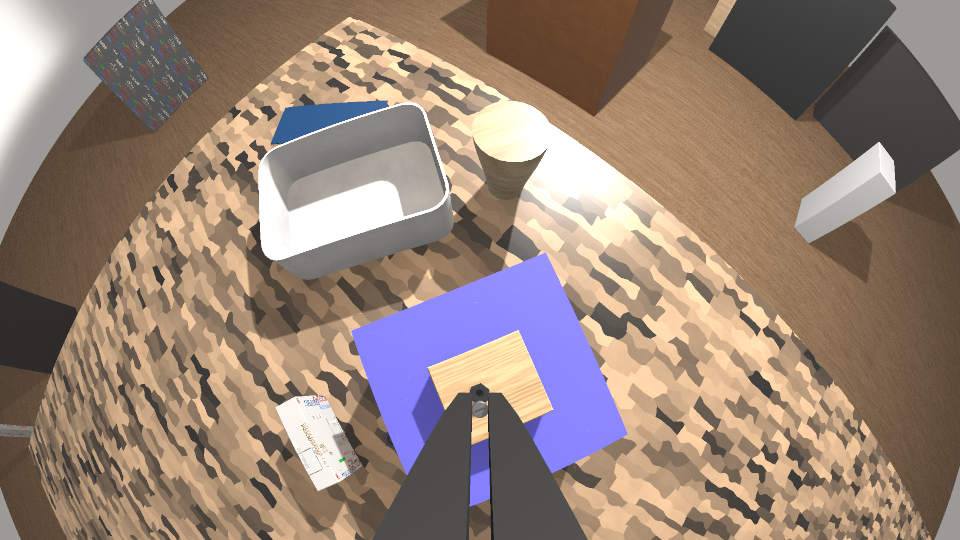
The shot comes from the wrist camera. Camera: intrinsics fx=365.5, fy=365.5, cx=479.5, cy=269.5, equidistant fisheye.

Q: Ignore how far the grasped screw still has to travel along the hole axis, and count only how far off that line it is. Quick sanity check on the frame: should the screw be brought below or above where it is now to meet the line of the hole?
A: Above
